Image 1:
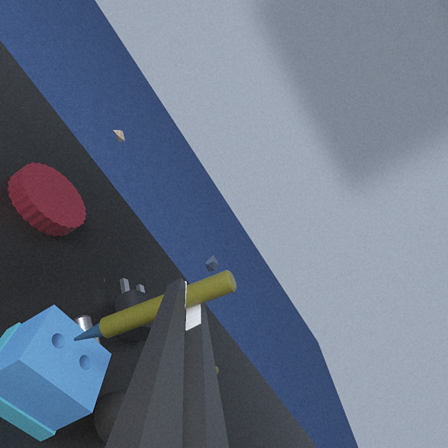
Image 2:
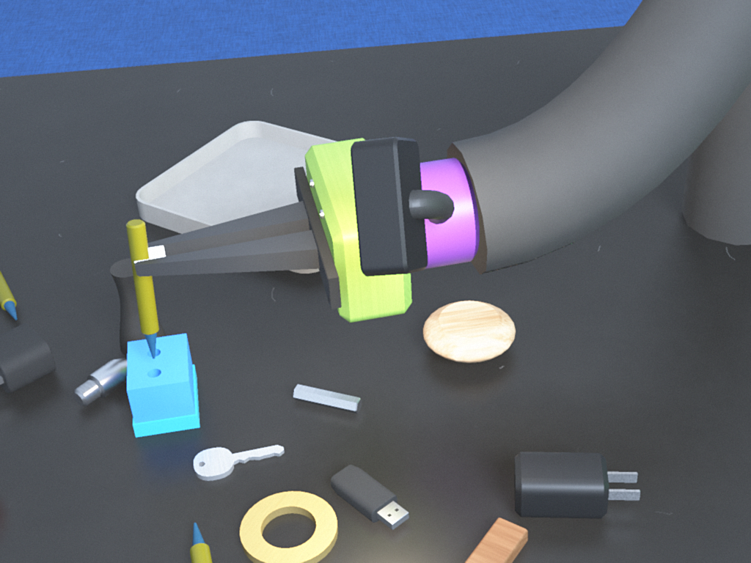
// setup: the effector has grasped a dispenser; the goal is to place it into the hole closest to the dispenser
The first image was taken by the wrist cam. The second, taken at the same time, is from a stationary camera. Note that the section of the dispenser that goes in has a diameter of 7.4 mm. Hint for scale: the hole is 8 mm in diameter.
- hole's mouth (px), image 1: [58, 340]
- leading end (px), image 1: [74, 339]
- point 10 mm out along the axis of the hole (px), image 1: [73, 332]
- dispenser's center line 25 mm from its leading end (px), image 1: [116, 323]
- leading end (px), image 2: [153, 358]
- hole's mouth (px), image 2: [154, 373]
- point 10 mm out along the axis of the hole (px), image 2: [151, 359]
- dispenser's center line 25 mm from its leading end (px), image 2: [148, 321]
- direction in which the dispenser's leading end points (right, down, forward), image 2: [0.02, 0.88, 0.48]
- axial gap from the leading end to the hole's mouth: 8 mm
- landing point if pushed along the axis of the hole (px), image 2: [156, 369]
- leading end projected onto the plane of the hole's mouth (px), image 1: [62, 346]

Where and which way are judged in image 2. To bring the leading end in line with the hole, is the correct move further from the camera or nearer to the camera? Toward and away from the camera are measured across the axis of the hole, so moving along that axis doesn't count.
nearer

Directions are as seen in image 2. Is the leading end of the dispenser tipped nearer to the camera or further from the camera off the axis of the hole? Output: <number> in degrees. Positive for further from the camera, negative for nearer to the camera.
-6

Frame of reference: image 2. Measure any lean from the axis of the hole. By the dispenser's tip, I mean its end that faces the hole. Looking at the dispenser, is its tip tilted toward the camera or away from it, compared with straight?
toward

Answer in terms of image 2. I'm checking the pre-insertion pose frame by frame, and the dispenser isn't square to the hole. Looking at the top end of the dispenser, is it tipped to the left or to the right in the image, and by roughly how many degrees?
To the right, about 4°

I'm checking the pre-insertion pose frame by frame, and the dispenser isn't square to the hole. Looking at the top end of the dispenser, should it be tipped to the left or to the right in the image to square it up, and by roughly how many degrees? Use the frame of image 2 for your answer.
To the left, about 4°
